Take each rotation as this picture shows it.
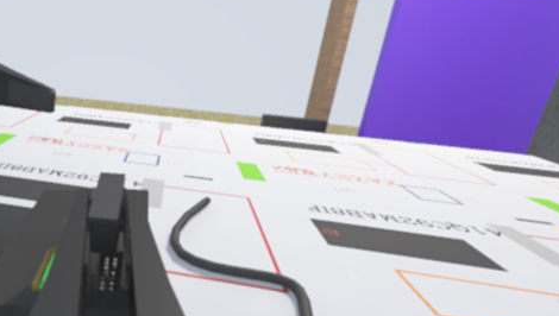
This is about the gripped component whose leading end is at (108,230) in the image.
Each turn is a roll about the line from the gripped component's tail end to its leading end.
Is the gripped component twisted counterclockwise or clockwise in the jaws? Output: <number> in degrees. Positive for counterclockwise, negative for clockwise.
-7.5
